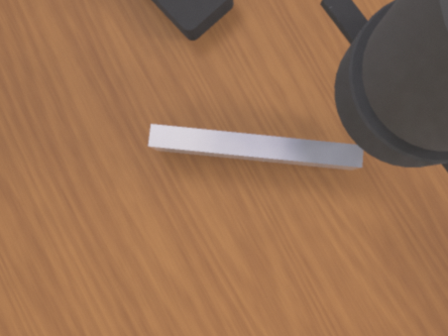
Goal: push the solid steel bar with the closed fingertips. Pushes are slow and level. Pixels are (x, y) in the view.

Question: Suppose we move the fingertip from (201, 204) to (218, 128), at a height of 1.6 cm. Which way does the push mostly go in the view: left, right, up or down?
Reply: up

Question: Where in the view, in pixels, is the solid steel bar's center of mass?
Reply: (255, 148)

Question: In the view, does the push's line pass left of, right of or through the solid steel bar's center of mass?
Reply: Left of it

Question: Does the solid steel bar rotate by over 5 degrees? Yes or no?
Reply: Yes
